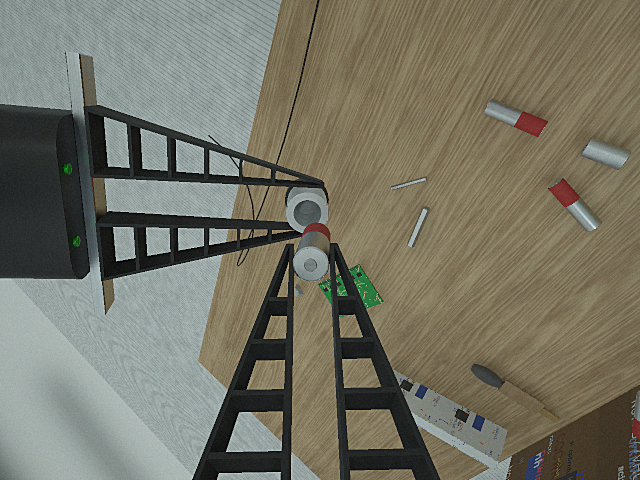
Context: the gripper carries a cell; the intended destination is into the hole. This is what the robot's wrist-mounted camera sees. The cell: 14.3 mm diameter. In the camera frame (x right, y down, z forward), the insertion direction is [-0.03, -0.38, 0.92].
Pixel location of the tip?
x=316, y=236
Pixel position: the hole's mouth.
x=307, y=213
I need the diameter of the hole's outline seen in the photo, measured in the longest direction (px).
28
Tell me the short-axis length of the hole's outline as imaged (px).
27
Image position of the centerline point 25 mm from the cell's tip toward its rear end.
x=314, y=248
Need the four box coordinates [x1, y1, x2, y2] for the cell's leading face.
[302, 222, 330, 249]
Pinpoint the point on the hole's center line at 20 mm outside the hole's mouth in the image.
x=307, y=226
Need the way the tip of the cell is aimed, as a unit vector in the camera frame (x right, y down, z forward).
[0.05, -0.25, 0.97]
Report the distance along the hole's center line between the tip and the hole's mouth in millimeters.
11.2 mm
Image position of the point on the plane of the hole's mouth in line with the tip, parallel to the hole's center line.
x=315, y=228
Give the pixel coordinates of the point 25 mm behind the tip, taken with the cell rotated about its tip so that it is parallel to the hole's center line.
x=318, y=255
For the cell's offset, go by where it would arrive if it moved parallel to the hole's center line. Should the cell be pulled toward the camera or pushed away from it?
pulled
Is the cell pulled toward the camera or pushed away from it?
pushed
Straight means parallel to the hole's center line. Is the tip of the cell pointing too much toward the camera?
No
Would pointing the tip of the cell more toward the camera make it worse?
No
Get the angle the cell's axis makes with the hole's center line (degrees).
9
